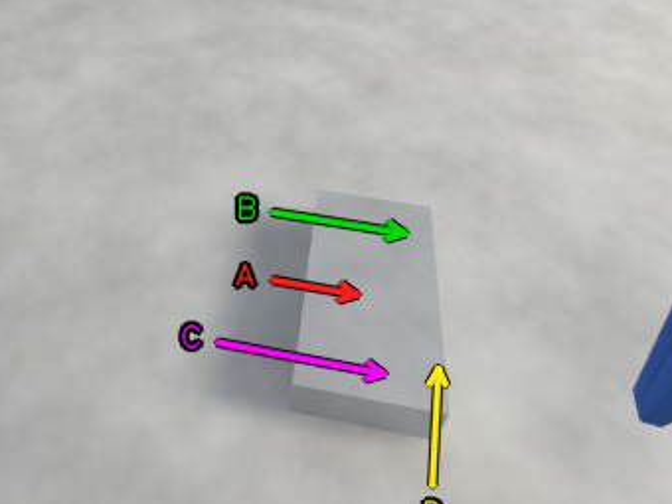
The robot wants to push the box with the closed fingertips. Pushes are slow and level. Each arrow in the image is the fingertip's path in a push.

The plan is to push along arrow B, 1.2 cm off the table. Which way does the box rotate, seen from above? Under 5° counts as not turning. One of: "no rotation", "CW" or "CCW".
CW
